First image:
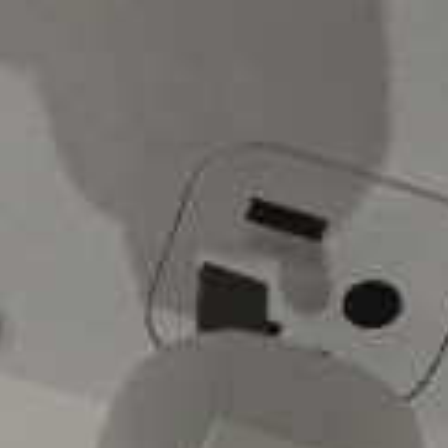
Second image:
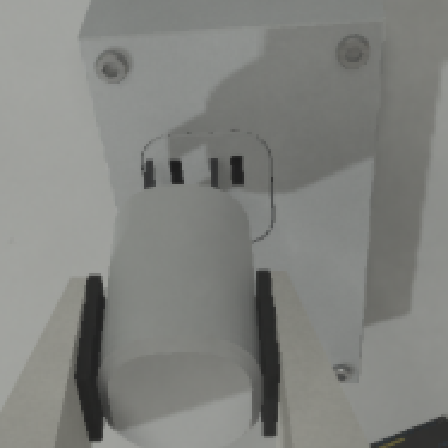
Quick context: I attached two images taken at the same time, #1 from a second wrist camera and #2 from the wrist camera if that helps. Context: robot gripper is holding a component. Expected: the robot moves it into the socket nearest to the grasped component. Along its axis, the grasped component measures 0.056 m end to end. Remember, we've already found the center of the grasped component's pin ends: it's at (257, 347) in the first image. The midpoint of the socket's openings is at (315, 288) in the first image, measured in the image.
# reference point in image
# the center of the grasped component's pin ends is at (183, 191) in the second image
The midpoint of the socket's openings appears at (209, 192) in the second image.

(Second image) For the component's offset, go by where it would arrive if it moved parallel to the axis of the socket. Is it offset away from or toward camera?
Toward
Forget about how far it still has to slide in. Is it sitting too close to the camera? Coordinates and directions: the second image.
Yes
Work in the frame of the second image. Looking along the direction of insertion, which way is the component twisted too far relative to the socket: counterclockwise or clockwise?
clockwise
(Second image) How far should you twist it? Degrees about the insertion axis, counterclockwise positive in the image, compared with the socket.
+4
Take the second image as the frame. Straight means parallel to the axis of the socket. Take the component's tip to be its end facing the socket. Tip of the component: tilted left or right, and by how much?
Left by 4°
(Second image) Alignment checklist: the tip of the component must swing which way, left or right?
right
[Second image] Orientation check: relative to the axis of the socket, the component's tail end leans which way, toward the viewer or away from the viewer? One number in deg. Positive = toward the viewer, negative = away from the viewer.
1
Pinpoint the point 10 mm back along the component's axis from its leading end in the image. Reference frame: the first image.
(258, 412)
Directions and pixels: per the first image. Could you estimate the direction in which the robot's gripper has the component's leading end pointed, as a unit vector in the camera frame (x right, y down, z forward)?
[-0.02, -0.72, 0.70]
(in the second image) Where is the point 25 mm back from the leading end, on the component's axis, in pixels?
(182, 273)
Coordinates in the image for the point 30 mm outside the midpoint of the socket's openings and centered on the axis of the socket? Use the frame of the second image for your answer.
(201, 290)
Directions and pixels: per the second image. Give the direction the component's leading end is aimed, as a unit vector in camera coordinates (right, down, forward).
[-0.02, -0.72, 0.70]
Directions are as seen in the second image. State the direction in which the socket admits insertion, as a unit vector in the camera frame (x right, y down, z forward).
[0.05, -0.73, 0.69]
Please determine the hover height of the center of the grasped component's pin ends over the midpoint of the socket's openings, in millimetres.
4.9 mm
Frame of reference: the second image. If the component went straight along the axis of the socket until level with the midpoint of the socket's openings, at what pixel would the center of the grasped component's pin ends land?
(185, 177)
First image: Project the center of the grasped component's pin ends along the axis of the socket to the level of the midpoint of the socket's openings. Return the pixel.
(258, 314)
